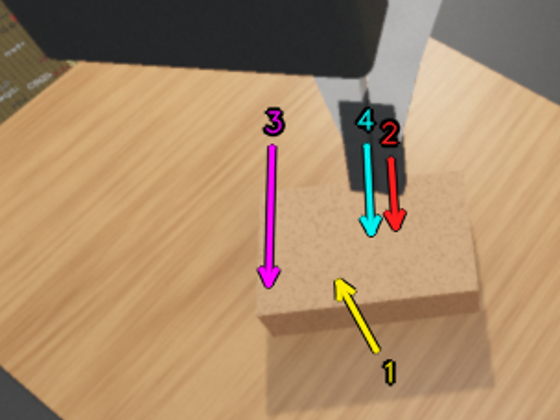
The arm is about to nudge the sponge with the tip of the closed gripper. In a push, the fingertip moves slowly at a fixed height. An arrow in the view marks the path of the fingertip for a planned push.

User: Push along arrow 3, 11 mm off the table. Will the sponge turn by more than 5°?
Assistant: Yes

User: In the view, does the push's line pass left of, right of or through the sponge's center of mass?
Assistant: Left of it

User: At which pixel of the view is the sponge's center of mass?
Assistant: (370, 252)

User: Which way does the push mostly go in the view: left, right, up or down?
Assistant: down

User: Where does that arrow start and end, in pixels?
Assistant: From (272, 147) to (268, 284)
